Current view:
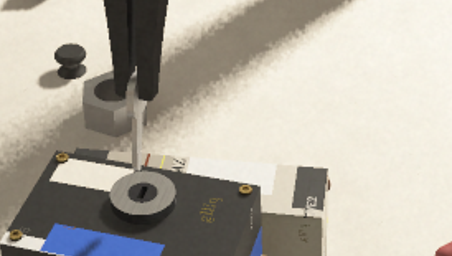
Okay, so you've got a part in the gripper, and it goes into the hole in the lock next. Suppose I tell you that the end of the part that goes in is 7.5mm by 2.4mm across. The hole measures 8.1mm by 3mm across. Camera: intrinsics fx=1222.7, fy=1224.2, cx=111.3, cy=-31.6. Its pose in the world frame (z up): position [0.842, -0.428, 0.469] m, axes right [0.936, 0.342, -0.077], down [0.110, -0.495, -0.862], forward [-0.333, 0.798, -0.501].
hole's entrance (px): [142, 192]
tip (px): [137, 169]
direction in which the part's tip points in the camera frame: [0.01, 0.93, 0.36]
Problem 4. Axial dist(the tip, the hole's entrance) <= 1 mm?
no
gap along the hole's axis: 14.9 mm
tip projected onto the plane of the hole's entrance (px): [139, 195]
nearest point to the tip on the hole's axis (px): [140, 166]
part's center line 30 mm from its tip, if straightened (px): [132, 114]
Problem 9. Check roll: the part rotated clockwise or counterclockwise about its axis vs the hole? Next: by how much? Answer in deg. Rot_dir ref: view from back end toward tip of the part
Hard to tell from this view: probably between 14° clockwise and 21° counterclockwise. A closer look or another angle would help.
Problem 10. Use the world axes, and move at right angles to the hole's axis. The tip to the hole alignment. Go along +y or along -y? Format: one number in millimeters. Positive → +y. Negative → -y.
+2.2
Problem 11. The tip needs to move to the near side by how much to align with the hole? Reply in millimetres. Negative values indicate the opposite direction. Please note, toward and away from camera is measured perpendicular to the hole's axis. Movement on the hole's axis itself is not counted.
-1.8
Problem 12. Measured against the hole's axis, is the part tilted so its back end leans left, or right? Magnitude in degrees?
right, 4°
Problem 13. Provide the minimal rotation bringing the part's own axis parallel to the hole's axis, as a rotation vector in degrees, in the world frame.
[10, -1, 0]
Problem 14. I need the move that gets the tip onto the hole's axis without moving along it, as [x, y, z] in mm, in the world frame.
[0.6, 2.2, 0.0]
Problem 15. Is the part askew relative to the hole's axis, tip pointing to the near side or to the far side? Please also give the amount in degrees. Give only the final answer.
near side, 9°
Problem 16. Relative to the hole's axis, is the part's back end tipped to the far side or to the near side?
far side
